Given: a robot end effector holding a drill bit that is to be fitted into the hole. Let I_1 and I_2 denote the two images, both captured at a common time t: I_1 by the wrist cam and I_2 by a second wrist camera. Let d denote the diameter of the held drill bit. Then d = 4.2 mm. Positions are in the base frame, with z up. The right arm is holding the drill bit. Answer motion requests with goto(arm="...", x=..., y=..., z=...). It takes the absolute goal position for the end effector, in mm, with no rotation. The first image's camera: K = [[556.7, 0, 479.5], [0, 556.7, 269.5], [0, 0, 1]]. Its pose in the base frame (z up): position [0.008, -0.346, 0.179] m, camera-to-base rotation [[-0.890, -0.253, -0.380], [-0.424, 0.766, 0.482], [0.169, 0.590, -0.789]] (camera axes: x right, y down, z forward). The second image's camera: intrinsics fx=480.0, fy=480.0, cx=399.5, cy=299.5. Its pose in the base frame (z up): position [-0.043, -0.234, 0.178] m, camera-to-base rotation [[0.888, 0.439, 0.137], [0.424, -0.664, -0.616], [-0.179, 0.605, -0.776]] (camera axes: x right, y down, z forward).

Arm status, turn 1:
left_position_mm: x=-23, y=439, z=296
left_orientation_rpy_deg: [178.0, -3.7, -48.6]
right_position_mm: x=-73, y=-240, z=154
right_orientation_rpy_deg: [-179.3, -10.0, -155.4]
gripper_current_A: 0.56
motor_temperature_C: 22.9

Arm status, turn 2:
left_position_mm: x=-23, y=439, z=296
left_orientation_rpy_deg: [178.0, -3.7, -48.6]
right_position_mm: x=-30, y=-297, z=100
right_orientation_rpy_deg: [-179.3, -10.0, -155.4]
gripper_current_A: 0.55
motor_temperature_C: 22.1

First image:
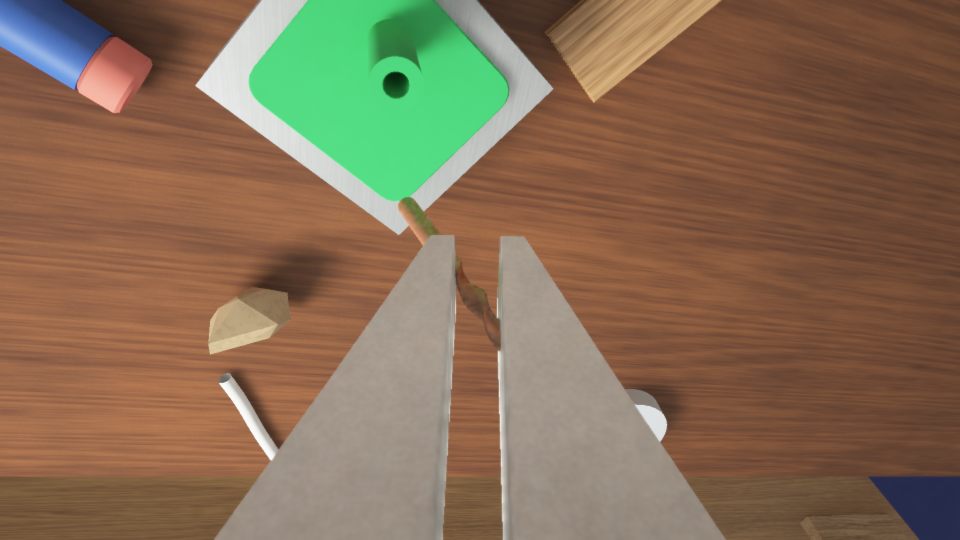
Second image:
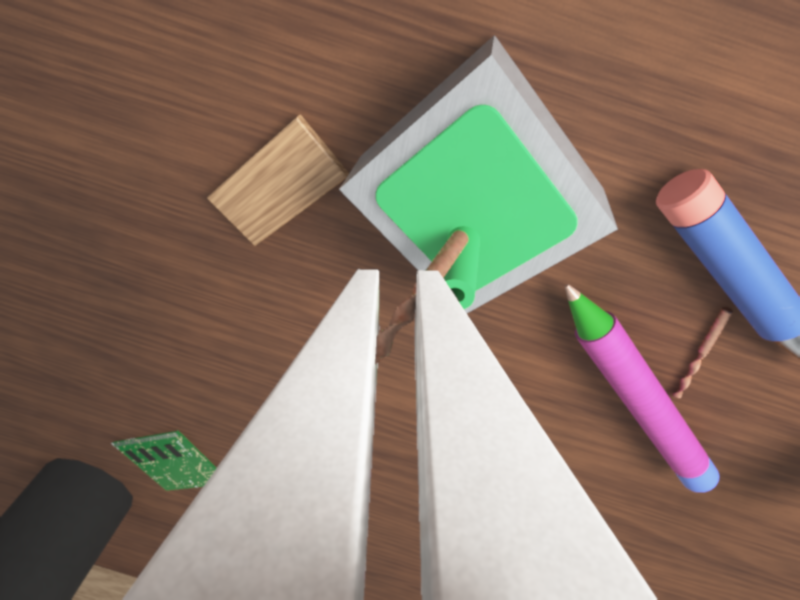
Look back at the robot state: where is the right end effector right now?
x=-30, y=-297, z=100

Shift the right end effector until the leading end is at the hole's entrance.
goto(arm="right", x=-20, y=-319, z=93)

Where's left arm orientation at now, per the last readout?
[178.0, -3.7, -48.6]
